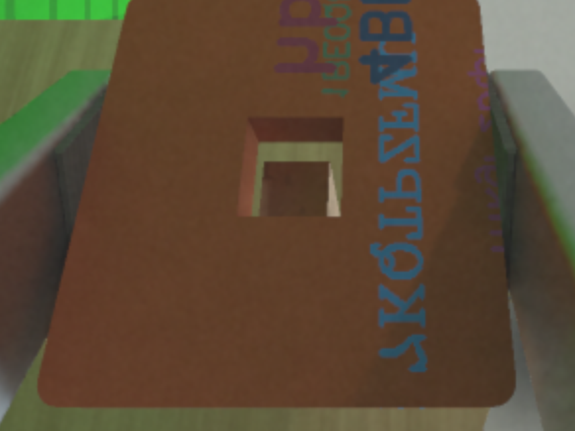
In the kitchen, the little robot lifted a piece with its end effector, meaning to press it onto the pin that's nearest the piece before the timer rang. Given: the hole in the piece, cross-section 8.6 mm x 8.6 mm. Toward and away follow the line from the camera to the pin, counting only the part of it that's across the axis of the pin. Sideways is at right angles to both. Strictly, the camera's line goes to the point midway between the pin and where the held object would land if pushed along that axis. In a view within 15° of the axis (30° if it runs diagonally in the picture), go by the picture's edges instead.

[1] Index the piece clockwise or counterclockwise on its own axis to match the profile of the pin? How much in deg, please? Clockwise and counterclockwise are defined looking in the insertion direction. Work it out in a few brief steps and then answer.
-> Across its leading end, its midline runs from [114, 187] to [485, 187]
Matched to the pin, that would run from [114, 187] to [485, 187]
So it's rolled about 0°
So: 0°

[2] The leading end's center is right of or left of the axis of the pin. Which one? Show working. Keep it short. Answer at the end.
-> Leading end at [299, 187], pin at [294, 195]
Gap along the axis ≈ 2.7 mm
Pushed straight on, it lands at [302, 195]
Its miss has a component of 7.3 px right
Scale that way ≈ 10.47 px/mm
Offset = 7.3 / 10.47 = 0.7 mm
So: Right

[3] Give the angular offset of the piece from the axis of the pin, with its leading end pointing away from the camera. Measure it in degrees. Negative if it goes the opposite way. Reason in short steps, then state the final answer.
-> Leading end at [299, 187]
10 mm back along its center line: [288, 152]
If it were straight, that would be at [288, 152]
The difference has a component of 0.0 px closer to the camera
At about 11.65 px/mm, that's 0.0 / 11.65 = 0.0 mm
Its tail end leans asin(0.0 / 10) = 0° that way
So: 0
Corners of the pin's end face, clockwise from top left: [263, 161], [329, 161], [327, 230], [257, 230]
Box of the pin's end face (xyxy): [257, 161, 329, 230]
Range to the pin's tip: 7.0 cm
